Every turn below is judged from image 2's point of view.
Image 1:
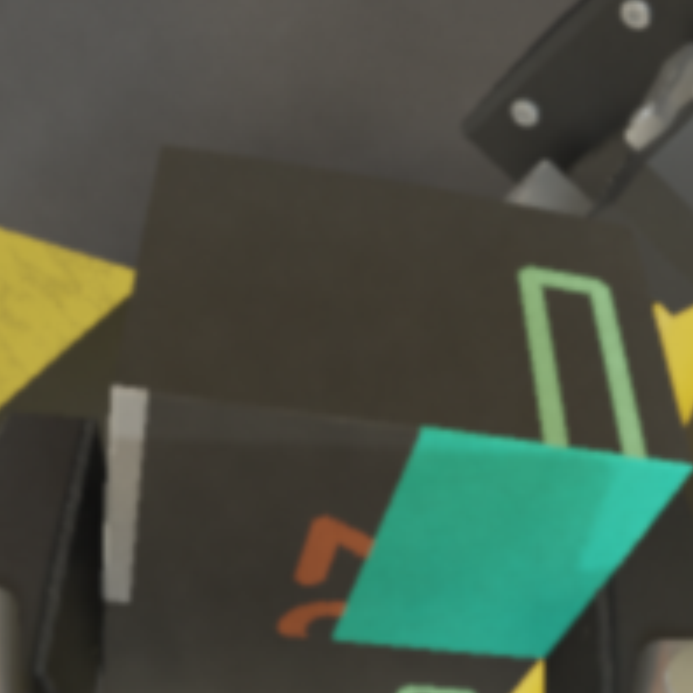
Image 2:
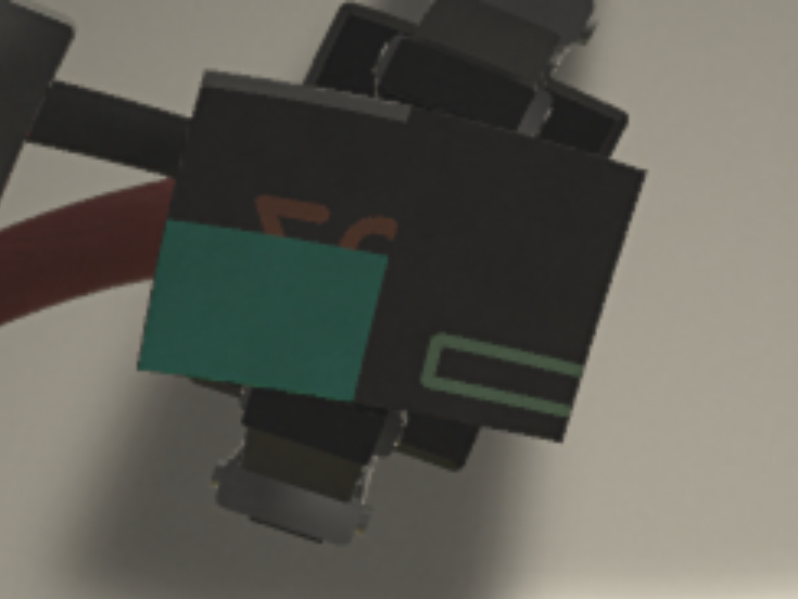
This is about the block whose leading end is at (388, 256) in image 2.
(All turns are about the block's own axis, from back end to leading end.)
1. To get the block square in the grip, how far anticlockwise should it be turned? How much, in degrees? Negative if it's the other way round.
-8
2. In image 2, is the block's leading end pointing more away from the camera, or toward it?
Toward
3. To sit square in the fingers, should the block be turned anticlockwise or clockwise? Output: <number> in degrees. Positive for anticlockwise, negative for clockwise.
-8
